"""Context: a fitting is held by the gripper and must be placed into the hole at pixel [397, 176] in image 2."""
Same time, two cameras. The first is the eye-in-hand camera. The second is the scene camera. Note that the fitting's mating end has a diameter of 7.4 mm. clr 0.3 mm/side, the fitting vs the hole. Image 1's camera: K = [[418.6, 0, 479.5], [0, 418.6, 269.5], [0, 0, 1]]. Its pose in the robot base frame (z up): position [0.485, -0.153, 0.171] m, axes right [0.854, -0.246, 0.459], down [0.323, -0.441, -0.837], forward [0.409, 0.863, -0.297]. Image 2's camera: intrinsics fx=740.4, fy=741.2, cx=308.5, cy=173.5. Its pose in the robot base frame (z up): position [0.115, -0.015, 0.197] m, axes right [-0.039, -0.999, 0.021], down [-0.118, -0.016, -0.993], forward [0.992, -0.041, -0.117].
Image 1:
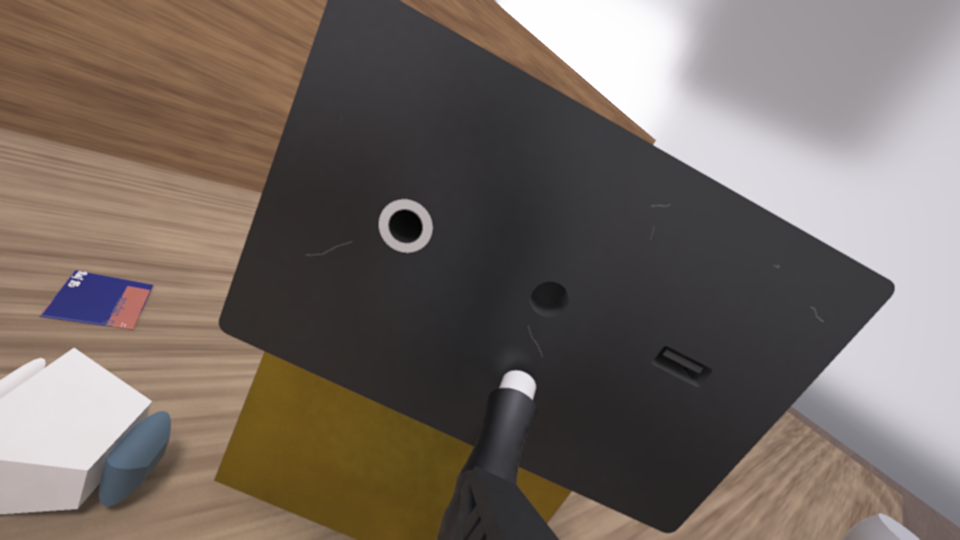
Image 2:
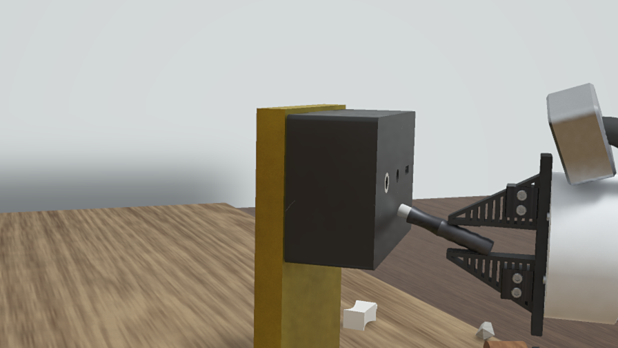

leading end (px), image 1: (519,382)
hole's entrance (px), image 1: (549,299)
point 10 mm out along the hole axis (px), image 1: (555,319)
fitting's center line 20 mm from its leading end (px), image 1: (494,460)
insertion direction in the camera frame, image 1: [0.04, -0.31, 0.95]
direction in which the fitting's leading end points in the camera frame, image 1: [0.30, -0.50, 0.81]
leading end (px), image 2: (399,209)
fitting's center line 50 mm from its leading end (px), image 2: (480,244)
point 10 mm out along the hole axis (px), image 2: (414,176)
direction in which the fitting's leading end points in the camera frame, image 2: [-0.86, -0.37, 0.36]
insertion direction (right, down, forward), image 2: [-0.96, -0.05, 0.28]
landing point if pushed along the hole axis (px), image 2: (397,209)
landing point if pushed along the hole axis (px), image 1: (519,379)
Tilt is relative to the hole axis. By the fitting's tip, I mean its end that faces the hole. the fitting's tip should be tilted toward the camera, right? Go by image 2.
yes
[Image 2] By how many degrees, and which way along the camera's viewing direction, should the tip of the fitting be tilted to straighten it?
5° toward the camera
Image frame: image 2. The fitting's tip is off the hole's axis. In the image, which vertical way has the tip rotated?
Up
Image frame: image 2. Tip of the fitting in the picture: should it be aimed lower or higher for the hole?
lower
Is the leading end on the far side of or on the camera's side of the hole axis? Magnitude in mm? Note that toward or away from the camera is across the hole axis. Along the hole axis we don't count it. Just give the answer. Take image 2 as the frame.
far side, 7 mm
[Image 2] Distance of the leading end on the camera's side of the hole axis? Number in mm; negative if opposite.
-7
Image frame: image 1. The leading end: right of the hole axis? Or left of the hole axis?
left
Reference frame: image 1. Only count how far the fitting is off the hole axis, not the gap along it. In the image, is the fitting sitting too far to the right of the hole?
No
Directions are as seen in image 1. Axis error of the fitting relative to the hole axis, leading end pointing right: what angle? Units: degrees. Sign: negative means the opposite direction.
17
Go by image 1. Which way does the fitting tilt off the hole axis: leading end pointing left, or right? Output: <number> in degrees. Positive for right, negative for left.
17
